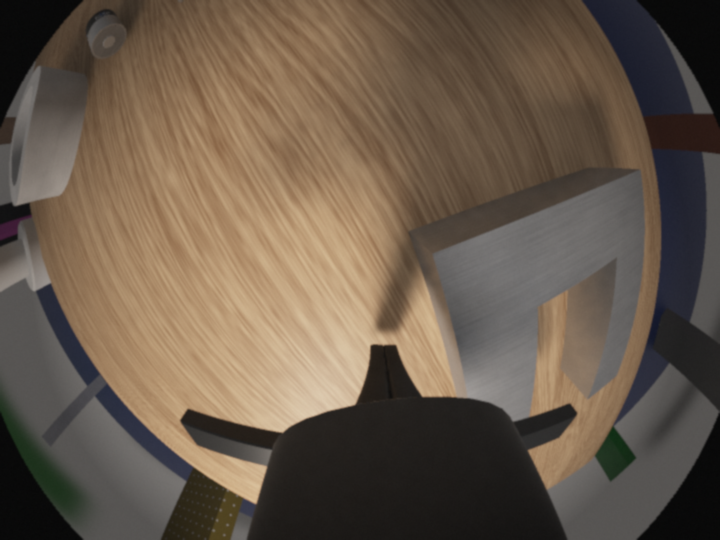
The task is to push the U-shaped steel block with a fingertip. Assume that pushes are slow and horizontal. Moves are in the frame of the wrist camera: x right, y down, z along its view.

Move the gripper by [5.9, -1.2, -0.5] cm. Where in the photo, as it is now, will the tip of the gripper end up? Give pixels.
[512, 315]

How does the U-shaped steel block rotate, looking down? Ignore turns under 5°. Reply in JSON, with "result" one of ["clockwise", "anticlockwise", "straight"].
{"result": "straight"}

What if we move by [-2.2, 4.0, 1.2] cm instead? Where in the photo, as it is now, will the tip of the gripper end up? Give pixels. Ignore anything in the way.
[335, 411]

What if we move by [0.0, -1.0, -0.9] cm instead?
[386, 330]
